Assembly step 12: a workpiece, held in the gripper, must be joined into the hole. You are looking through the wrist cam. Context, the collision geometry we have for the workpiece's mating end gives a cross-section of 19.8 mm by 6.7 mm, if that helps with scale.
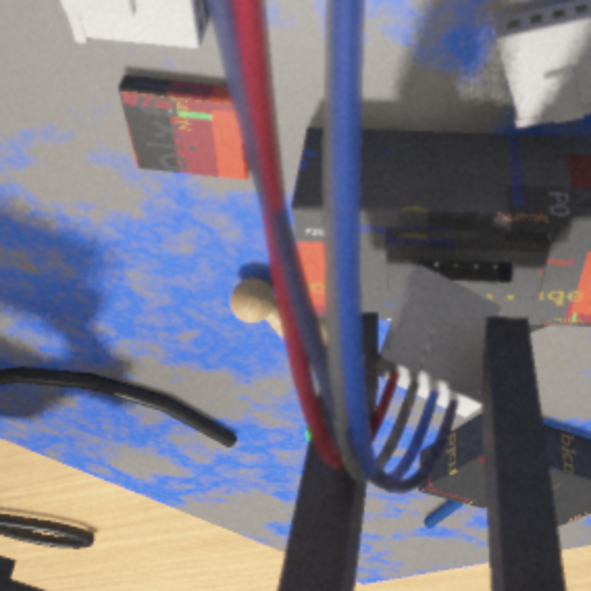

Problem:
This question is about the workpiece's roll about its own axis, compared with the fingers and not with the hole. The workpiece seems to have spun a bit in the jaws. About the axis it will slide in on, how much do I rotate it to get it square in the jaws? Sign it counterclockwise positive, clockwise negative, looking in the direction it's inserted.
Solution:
24°

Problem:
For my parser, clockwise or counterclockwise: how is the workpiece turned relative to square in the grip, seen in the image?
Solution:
clockwise

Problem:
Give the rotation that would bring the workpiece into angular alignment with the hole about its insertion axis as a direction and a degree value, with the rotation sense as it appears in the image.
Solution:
anticlockwise 24 deg

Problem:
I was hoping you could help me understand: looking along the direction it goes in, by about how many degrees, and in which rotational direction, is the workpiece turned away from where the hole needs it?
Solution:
24° clockwise

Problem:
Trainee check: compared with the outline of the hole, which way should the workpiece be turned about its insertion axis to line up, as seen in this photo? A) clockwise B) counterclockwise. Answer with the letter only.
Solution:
B

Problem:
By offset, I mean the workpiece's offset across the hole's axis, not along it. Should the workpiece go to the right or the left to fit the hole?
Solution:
It should go to the right.

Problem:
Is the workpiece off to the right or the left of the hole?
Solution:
It's off to the left.

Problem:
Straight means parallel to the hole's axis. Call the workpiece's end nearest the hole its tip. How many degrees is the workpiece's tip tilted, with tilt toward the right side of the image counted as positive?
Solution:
14°
